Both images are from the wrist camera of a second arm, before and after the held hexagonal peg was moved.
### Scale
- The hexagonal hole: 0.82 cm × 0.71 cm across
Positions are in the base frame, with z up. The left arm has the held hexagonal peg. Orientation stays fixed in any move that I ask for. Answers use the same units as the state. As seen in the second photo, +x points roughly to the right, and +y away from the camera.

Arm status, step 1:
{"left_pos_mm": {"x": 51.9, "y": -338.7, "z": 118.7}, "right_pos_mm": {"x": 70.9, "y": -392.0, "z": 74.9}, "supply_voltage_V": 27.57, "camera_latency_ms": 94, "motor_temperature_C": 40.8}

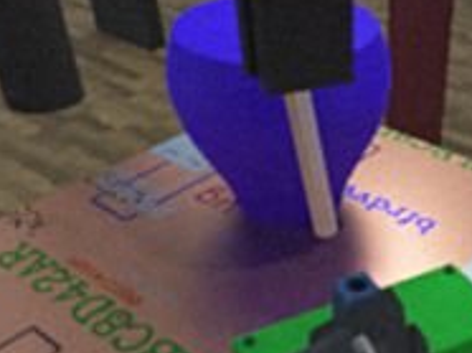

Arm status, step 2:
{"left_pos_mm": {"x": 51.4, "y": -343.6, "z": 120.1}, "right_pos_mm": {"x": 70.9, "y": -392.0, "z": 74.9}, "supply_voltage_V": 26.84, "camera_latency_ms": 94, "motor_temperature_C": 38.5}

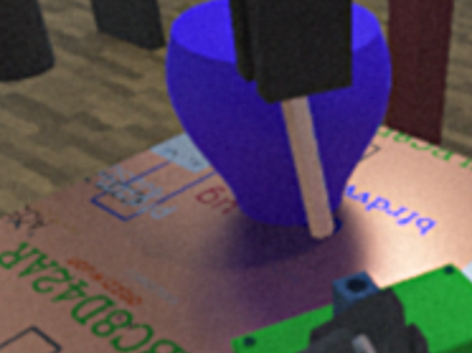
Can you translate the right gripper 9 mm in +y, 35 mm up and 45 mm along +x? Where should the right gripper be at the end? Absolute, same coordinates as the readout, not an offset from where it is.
{"x": 115.9, "y": -383.0, "z": 109.9}
